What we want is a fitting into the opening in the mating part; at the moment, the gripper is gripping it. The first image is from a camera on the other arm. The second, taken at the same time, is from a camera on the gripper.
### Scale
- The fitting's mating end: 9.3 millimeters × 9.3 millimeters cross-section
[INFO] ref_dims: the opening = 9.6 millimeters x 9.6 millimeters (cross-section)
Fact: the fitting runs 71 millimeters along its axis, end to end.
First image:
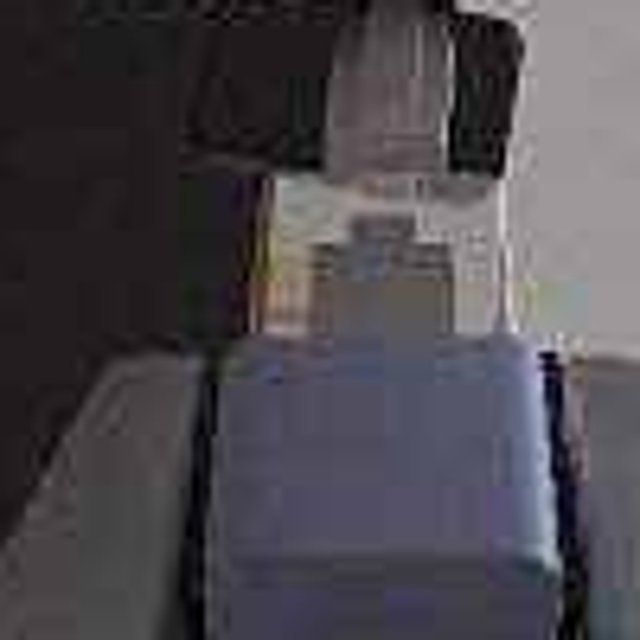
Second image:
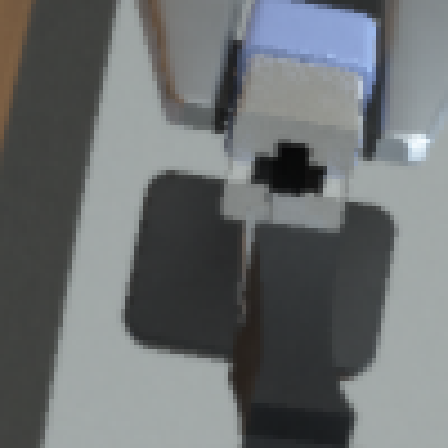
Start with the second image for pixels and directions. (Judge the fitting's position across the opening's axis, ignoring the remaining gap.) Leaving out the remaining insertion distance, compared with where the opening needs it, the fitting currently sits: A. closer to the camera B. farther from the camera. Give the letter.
A
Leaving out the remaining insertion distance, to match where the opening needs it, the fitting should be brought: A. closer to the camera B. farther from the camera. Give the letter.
B
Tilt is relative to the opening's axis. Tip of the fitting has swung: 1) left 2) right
1
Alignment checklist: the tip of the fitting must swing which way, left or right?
right
